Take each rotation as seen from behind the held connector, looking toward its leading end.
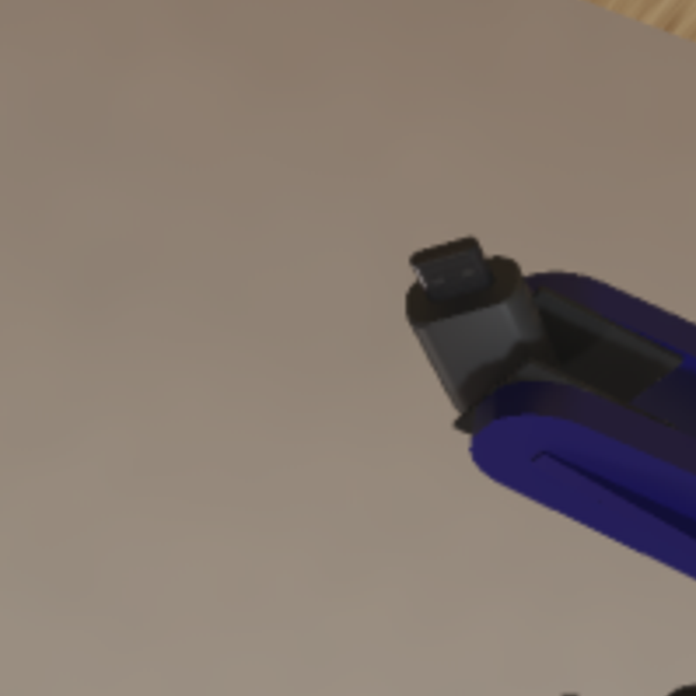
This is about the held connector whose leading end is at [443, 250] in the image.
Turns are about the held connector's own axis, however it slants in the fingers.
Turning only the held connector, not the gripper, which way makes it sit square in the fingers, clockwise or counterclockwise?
counterclockwise
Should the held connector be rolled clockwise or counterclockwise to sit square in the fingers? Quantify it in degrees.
counterclockwise, 15°
